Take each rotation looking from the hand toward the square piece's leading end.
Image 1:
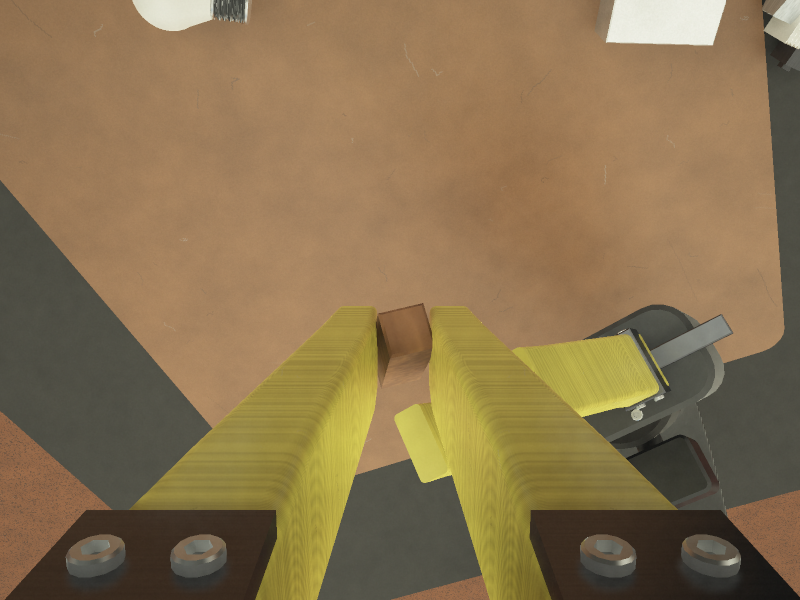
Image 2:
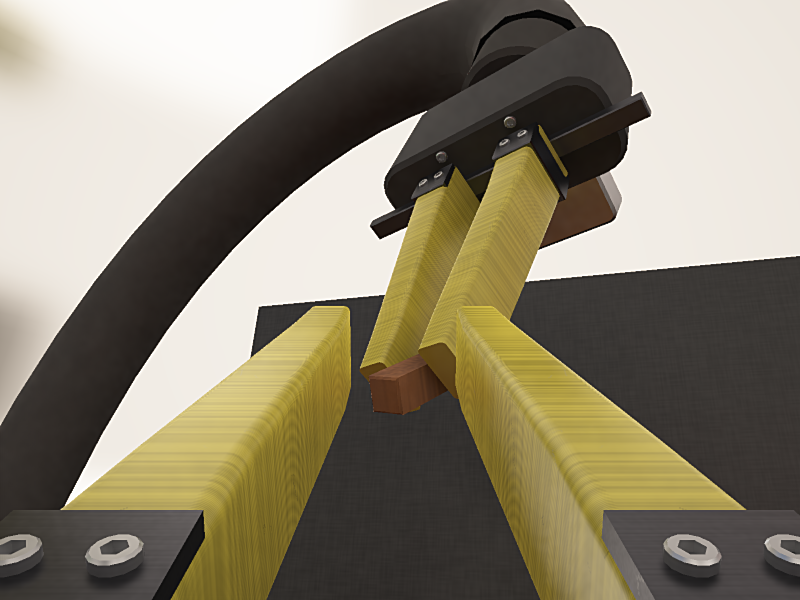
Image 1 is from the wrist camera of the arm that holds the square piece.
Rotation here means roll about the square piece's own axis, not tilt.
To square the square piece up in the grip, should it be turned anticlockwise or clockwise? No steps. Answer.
Clockwise
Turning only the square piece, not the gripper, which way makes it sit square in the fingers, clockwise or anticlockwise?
Clockwise
